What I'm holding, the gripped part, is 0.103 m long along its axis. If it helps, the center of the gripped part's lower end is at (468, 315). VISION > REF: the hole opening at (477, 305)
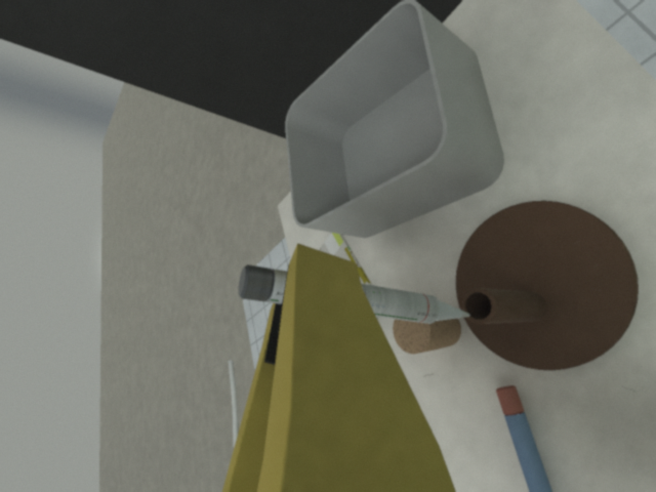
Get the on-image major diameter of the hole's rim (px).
28 px
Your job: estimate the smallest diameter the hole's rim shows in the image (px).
25 px
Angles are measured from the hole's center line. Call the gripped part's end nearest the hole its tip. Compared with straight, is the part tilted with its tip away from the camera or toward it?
It's tilted with its tip toward the camera.
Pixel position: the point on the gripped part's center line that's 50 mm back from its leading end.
(372, 300)
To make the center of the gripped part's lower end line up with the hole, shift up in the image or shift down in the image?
up
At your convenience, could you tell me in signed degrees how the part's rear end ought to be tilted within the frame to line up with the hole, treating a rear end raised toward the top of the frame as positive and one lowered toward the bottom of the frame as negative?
-7°
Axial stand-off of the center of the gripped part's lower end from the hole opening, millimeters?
11.5 mm
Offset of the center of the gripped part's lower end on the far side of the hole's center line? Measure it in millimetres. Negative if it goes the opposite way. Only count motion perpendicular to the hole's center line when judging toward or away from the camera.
-1.5
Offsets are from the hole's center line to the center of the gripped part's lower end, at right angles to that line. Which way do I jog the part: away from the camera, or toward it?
away
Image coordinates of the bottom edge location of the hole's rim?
(478, 319)
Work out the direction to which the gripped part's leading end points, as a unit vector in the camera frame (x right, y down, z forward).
[0.91, 0.18, 0.37]
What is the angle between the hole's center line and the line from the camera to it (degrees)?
28°
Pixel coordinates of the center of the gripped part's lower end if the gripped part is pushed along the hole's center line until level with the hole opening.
(481, 314)
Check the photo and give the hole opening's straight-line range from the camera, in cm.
19.7 cm
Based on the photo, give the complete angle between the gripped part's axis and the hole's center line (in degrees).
19°
